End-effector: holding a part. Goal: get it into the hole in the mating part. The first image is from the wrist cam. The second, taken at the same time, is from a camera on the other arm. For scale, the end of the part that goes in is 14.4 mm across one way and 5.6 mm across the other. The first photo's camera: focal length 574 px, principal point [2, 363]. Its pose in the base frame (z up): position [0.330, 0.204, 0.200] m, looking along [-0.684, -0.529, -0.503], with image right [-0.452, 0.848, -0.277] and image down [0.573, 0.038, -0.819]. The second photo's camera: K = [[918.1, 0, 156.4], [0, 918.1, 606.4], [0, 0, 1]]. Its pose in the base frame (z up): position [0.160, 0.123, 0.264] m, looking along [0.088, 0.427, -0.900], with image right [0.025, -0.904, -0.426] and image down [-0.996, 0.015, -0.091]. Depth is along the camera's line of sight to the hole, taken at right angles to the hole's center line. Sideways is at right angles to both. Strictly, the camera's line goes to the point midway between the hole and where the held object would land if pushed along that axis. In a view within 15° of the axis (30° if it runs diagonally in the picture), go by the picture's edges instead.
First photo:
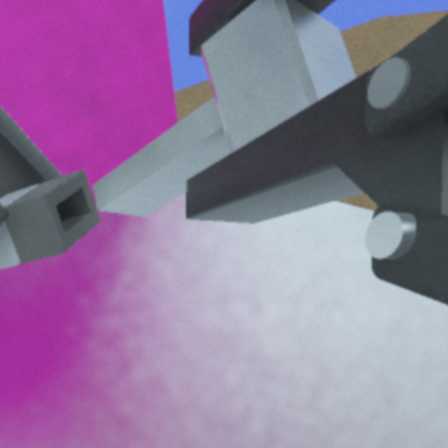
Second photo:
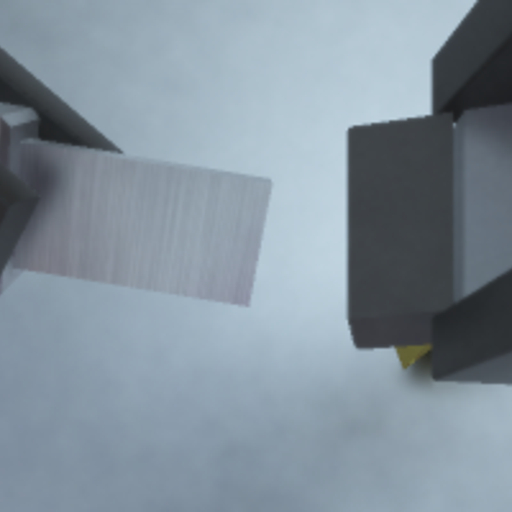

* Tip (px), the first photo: [119, 201]
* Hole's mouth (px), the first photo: [75, 209]
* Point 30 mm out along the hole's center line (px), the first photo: [209, 169]
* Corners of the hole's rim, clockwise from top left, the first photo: [56, 205], [83, 186], [92, 212], [66, 233]
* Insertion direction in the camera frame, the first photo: [-0.79, 0.09, 0.60]
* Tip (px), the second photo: [259, 243]
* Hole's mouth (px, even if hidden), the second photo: [350, 244]
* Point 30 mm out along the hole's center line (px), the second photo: [115, 270]
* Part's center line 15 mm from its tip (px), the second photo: [141, 223]
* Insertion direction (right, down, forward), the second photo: [0.96, 0.00, -0.28]
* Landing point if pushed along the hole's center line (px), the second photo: [351, 233]
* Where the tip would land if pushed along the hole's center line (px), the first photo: [73, 214]
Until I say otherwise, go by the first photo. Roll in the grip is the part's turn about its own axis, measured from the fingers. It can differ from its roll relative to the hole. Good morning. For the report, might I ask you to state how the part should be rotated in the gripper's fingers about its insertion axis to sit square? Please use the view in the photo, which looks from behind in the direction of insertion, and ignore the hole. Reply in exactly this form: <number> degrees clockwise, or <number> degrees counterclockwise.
3.9 degrees clockwise
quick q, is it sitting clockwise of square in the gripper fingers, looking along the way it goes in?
no
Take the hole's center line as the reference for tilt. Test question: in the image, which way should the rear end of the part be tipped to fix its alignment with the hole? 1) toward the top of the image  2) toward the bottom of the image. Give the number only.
2
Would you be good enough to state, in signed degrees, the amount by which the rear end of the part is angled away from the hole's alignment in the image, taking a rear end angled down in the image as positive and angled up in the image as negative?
-14.9°
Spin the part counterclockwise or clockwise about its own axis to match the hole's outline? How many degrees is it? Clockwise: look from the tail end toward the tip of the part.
29.5° counterclockwise
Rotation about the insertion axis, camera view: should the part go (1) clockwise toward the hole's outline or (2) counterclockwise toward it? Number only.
2
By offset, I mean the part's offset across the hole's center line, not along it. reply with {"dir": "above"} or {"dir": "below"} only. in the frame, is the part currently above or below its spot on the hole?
{"dir": "below"}
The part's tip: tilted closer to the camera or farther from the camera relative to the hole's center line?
Farther
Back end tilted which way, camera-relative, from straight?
Toward the camera.
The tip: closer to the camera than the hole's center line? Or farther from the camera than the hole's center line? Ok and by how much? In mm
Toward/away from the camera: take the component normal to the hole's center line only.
1.5 mm closer
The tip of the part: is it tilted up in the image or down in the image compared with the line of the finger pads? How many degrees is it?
16.0° down
